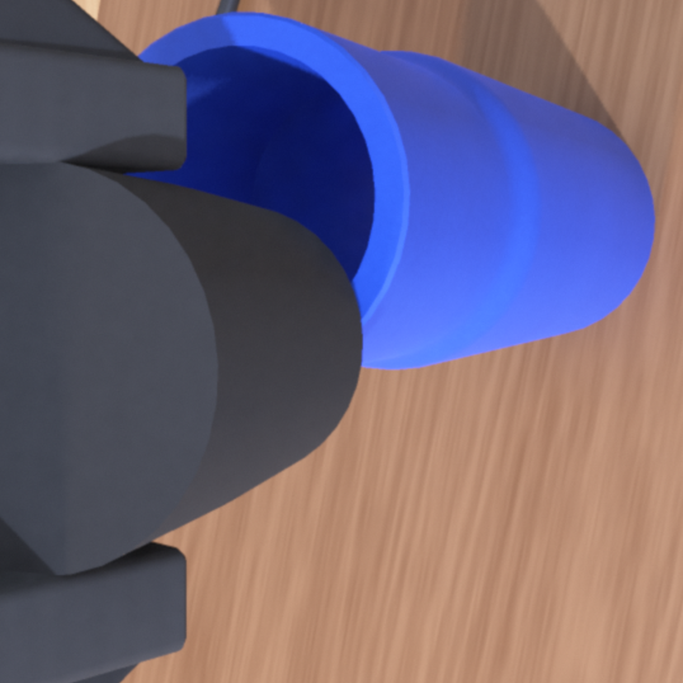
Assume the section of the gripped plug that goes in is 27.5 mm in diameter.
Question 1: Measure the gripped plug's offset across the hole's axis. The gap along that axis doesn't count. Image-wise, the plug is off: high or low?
Low

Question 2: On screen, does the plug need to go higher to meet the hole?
Yes

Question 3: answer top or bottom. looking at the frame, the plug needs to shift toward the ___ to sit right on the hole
top

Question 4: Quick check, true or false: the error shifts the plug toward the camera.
True

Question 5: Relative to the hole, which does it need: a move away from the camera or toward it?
away

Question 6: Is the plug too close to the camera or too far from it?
Too close
